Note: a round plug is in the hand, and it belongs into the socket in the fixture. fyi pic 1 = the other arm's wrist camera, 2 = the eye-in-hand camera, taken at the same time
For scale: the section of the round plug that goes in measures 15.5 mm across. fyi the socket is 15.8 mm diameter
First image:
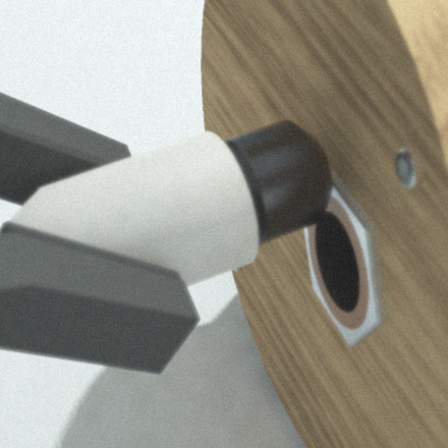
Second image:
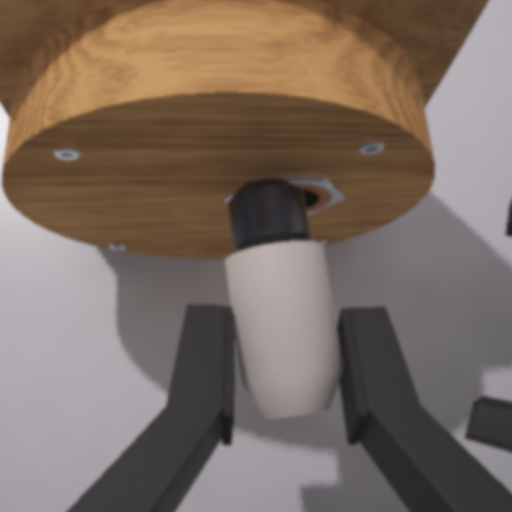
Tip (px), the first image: (313, 167)
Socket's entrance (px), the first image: (336, 262)
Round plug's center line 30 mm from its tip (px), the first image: (122, 236)
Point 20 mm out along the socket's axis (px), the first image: (212, 294)
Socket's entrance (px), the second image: (285, 200)
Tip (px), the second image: (263, 187)
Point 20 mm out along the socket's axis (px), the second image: (291, 287)
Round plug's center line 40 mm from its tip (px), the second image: (293, 386)
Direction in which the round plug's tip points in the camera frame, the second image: [-0.12, -0.93, 0.34]
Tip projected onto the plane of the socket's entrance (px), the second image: (263, 177)
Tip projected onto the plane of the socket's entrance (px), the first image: (326, 164)
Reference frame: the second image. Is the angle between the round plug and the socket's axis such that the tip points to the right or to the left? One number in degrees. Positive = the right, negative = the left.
-6
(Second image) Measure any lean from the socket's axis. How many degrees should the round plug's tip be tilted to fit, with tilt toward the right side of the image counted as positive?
6°
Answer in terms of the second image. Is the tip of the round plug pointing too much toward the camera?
Yes
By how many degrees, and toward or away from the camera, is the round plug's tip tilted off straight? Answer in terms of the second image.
3 degrees, toward the camera.
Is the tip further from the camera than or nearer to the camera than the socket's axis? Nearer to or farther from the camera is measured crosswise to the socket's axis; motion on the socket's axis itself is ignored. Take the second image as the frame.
Nearer
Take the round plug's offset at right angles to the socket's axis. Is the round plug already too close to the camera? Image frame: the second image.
Yes
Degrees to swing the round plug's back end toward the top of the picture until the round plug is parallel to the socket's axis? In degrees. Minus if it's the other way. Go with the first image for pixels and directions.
6
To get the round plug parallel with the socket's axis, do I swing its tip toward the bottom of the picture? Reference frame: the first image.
Yes
